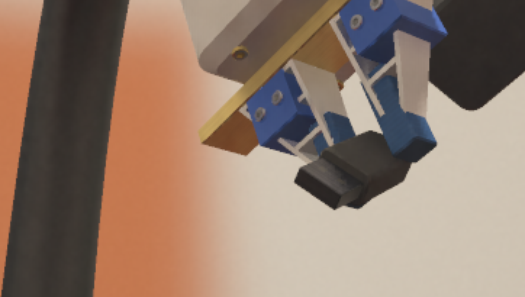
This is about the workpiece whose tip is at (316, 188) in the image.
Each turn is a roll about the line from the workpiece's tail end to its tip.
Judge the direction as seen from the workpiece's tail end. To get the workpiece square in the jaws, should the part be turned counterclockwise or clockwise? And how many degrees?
23° counterclockwise
